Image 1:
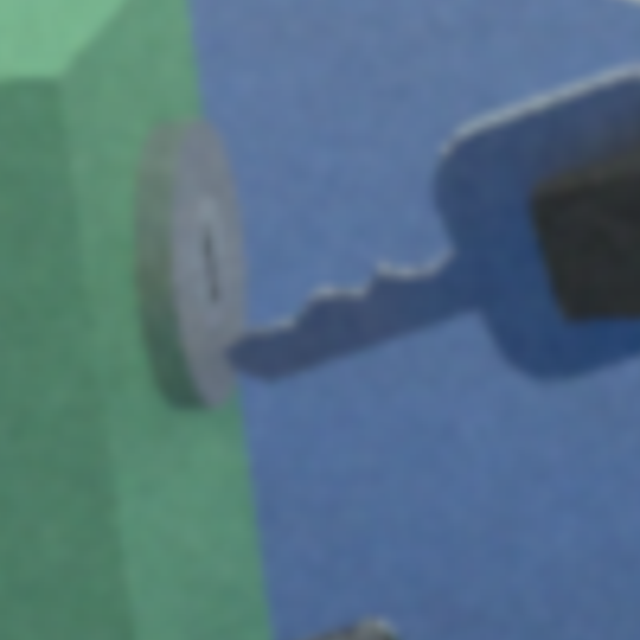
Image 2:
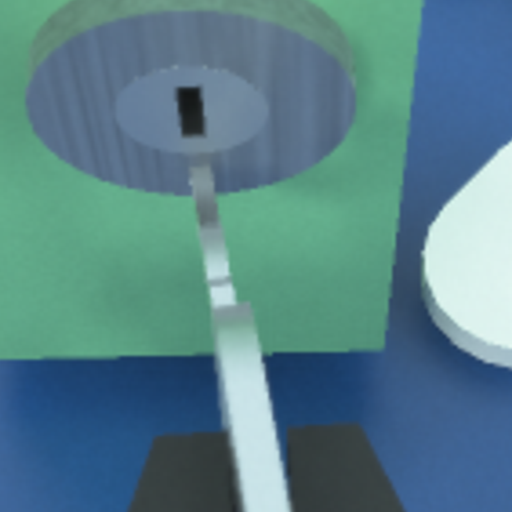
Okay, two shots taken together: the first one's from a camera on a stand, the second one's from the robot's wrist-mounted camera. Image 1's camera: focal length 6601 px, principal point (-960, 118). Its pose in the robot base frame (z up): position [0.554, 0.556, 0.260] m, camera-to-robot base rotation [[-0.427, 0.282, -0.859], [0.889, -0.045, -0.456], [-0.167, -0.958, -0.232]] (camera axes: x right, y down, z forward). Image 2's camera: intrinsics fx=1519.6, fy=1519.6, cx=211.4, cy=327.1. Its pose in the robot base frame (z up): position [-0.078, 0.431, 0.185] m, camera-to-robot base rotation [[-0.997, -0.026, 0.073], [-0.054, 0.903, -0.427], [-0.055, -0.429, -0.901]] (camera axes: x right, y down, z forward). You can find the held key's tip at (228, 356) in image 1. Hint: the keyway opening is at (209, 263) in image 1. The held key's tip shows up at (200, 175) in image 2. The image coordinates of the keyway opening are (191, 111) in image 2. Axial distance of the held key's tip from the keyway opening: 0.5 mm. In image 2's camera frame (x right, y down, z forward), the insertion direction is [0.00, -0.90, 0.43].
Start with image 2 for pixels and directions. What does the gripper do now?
Swing the held key's back end 7° left and 16° to the far side, pivoting on its tip. Move the held key 0.9 mm left and 10.0 mm to the near side. Then push it straight in.
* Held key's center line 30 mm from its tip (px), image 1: (509, 256)
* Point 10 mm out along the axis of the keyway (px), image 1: (307, 258)
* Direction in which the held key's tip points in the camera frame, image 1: [-0.88, 0.35, 0.33]
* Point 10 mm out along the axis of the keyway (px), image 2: (190, 209)
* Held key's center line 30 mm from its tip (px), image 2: (242, 424)
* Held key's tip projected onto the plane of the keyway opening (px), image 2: (200, 170)
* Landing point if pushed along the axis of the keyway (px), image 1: (222, 356)
